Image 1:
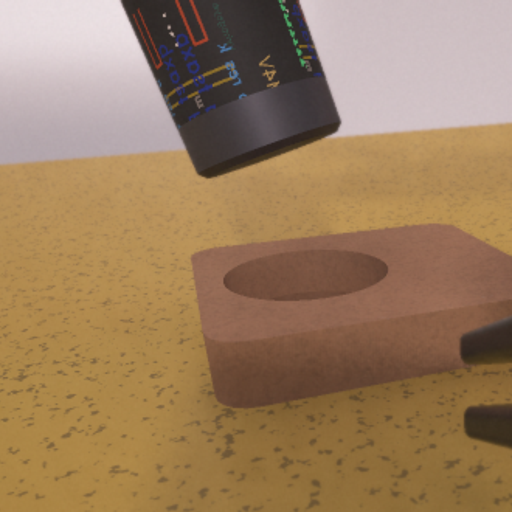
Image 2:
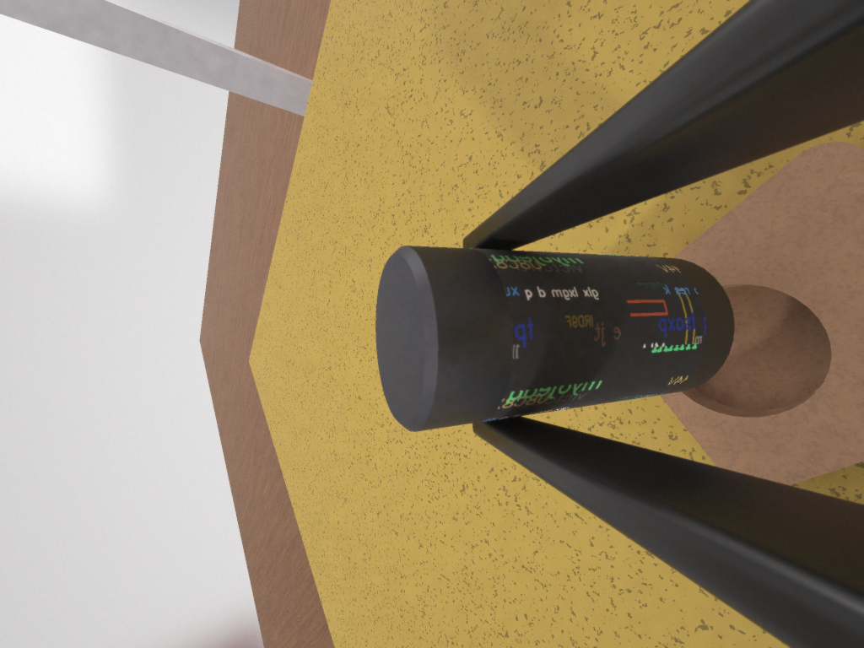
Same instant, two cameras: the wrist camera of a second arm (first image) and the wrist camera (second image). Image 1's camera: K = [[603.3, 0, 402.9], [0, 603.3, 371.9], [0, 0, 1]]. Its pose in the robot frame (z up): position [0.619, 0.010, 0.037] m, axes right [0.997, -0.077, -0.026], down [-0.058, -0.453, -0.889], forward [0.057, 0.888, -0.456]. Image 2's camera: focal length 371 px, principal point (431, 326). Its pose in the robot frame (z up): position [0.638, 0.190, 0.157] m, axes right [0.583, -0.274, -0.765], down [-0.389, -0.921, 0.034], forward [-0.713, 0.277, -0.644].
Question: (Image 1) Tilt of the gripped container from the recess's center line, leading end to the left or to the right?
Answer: Right
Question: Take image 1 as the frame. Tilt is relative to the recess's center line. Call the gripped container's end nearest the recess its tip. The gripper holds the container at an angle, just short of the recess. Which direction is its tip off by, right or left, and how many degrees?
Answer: Right, 16 degrees
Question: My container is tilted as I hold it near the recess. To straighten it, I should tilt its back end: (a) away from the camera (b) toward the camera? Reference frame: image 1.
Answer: b
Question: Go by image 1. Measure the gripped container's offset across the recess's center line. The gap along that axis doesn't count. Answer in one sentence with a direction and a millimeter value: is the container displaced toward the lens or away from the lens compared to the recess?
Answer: It is displaced 15.7 mm away from the lens.
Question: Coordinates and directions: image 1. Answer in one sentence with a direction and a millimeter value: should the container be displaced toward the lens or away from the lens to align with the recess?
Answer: It should be displaced 15.7 mm toward the lens.
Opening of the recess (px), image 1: (306, 272)
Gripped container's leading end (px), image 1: (272, 155)
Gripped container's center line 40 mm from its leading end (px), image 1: (215, 10)
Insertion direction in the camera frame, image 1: [0.03, 0.89, 0.46]
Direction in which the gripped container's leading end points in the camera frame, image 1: [0.32, 0.88, 0.35]
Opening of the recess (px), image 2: (734, 350)
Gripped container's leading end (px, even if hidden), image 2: (663, 325)
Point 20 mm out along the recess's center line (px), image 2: (720, 354)
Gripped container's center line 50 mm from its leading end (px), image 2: (546, 331)
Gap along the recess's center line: 32.3 mm
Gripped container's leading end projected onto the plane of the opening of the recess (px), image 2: (692, 322)
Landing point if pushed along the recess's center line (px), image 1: (285, 259)
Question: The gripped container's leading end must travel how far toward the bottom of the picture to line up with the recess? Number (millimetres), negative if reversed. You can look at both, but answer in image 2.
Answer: +10.1
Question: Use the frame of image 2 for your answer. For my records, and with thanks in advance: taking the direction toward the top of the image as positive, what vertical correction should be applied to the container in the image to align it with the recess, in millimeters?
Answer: -10.1 mm
